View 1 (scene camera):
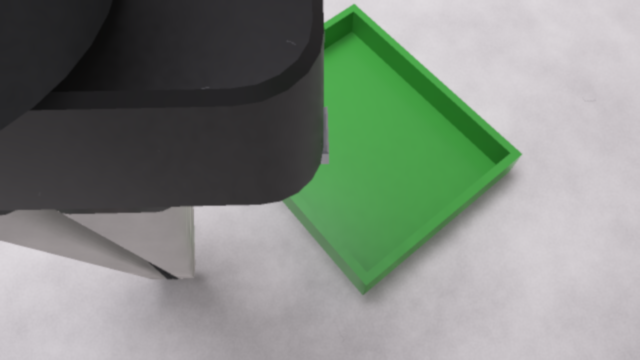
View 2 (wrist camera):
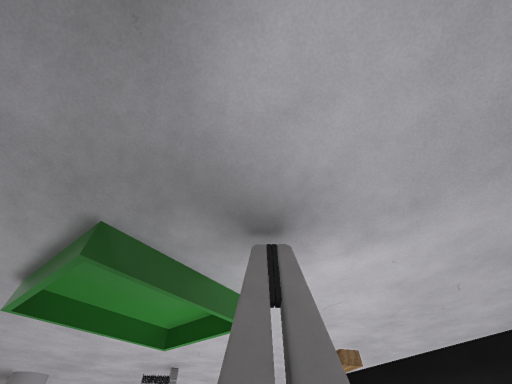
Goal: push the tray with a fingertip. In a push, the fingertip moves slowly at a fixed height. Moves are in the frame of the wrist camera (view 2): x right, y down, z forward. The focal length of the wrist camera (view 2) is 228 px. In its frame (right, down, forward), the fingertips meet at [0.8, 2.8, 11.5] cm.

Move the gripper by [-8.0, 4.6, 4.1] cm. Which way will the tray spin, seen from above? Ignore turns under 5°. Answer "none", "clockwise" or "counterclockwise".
none

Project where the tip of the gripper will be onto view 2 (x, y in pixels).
[150, 300]

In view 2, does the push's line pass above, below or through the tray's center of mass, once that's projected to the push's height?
Through it
